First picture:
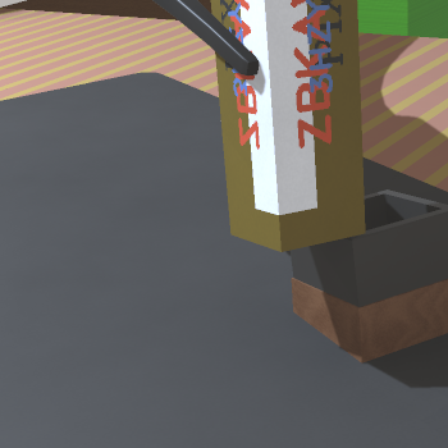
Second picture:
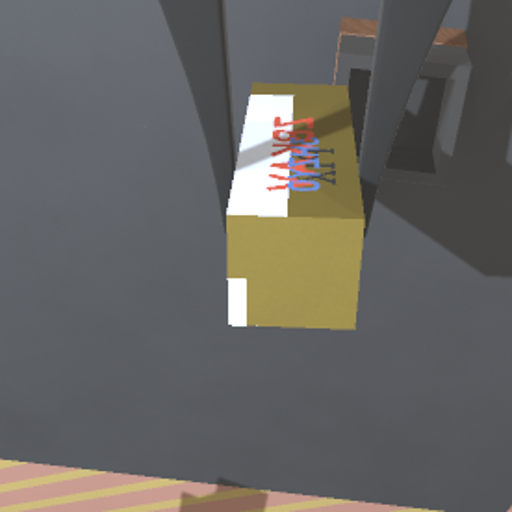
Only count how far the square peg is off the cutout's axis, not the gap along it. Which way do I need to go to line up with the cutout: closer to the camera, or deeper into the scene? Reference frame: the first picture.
Deeper into the scene.
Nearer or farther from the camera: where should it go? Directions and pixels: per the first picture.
farther
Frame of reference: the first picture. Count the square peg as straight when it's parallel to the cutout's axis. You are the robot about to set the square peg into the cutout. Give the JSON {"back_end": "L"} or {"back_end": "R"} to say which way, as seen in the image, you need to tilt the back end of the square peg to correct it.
{"back_end": "L"}
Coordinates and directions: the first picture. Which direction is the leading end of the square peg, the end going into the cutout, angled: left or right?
left
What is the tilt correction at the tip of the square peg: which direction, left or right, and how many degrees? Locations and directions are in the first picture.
Right, 4°
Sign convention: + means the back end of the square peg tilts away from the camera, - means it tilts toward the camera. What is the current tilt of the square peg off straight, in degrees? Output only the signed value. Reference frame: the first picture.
+2
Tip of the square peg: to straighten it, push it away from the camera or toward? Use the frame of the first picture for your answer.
Away
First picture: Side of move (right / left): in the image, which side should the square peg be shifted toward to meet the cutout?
Right
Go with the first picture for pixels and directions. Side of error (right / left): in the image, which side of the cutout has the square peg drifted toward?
Left
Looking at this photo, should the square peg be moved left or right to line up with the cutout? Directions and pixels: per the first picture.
It should be moved right.
